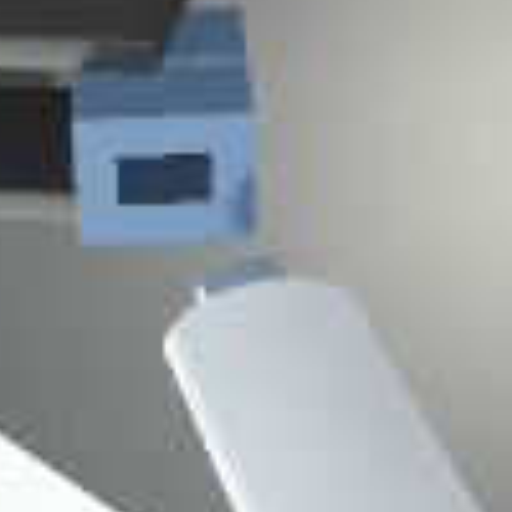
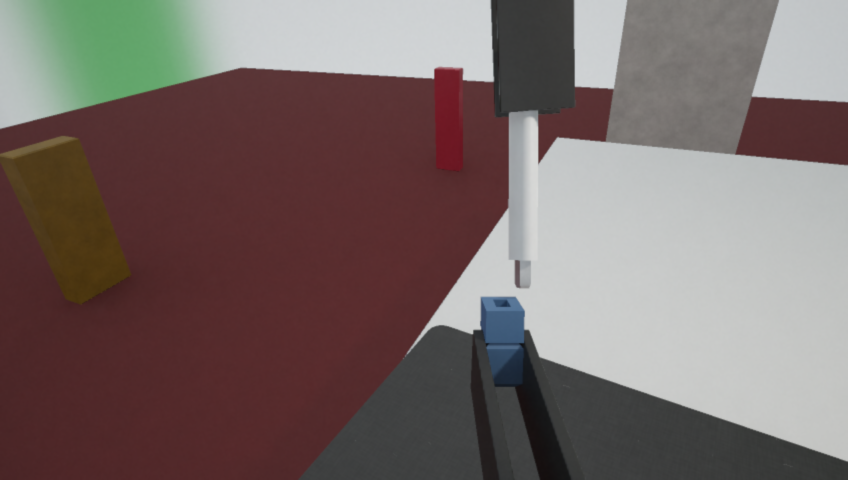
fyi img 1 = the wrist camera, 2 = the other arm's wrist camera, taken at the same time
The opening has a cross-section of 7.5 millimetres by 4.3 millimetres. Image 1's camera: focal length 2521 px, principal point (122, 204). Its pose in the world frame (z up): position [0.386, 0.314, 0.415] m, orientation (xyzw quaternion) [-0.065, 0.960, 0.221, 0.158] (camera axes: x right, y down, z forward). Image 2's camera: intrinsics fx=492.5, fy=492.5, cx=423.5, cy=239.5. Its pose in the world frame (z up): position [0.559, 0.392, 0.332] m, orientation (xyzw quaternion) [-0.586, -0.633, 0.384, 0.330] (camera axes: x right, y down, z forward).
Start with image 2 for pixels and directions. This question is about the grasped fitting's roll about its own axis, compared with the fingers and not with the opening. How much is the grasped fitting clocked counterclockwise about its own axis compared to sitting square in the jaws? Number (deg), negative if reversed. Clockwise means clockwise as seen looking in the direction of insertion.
+8
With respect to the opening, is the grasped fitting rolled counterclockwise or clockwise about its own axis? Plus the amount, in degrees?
counterclockwise, 4°
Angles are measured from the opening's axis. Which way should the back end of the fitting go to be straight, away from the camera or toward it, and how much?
Toward the camera, 11 degrees.
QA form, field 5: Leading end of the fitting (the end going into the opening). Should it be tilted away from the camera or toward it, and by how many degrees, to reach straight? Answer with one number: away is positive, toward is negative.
11°
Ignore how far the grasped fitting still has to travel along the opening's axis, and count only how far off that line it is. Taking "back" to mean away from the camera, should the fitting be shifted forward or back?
forward
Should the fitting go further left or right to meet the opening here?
left
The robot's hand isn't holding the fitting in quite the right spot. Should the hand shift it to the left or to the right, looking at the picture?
It should shift it to the left.
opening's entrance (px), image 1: (165, 179)
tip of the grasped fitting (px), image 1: (233, 275)
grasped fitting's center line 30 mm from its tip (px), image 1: (338, 477)
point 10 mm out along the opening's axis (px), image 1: (166, 237)
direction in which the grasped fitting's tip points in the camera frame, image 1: [-0.20, -0.44, 0.88]
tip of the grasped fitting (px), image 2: (522, 288)
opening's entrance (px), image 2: (501, 303)
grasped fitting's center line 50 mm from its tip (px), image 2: (523, 126)
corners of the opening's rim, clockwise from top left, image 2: (492, 299), (506, 299), (511, 307), (496, 307)
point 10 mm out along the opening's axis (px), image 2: (502, 270)
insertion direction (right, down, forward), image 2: [0.00, 0.99, 0.17]
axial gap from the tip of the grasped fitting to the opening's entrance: 3 mm
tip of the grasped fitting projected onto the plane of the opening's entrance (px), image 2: (522, 298)
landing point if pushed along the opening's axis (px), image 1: (232, 256)
